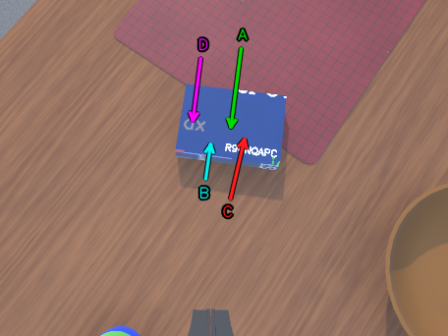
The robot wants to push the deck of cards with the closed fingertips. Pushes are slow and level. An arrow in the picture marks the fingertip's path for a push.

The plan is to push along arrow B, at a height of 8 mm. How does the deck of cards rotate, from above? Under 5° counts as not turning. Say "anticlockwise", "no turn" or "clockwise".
clockwise
